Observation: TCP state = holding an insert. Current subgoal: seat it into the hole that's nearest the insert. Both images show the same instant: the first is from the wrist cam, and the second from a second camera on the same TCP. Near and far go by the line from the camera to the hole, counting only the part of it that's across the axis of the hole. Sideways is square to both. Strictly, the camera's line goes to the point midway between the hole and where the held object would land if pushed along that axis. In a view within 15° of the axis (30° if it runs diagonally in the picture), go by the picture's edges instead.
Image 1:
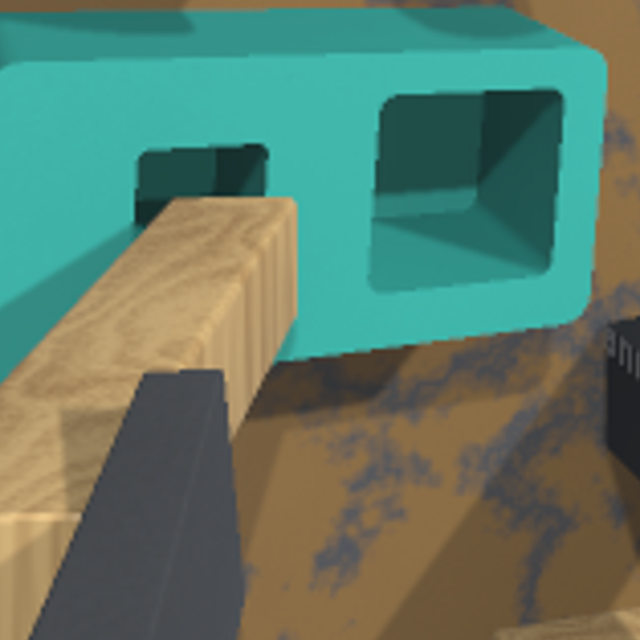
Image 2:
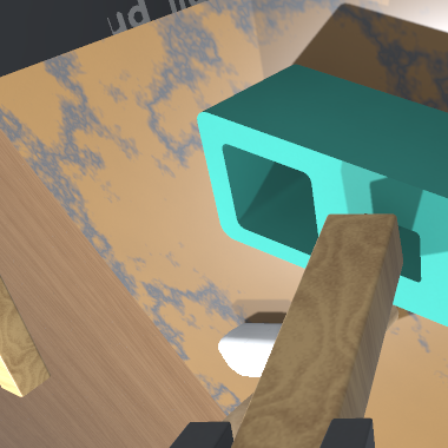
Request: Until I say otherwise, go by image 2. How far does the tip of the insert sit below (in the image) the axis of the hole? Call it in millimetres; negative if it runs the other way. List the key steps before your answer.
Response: Tip at (366, 239), hole at (392, 248)
Gap along the axis ≈ 4.6 mm
Pushed straight in, it lands at (379, 227)
Its miss has a component of 24.1 px toward the top of the picture
Scale that way ≈ 4.37 px/mm
Offset = 24.1 / 4.37 = 5.5 mm
=> -5.5
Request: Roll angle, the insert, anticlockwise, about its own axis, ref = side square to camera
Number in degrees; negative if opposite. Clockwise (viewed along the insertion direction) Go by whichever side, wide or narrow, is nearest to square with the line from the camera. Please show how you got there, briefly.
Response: Across its tip, its midline runs from (332, 239) to (400, 238)
Square to the camera, that would run from (332, 229) to (399, 247)
So it's rolled about 21° anticlockwise
=> 21
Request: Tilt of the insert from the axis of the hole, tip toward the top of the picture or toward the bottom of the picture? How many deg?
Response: up, 20°
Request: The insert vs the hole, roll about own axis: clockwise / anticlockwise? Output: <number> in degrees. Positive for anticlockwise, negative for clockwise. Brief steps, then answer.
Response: Across its tip, its midline runs from (332, 239) to (400, 238)
Matched to the hole, that would run from (331, 237) to (400, 240)
So it's rolled about 4° anticlockwise
=> 4
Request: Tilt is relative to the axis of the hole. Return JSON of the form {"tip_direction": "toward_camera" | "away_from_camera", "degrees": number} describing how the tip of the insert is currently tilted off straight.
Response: {"tip_direction": "away_from_camera", "degrees": 15}
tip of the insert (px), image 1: (234, 258)
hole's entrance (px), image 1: (200, 209)
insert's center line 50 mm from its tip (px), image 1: (91, 461)
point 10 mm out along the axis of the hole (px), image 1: (217, 236)
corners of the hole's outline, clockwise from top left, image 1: (137, 150), (269, 143), (261, 265), (129, 278)
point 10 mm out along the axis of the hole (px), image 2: (364, 274)
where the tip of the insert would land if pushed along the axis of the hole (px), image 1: (226, 245)
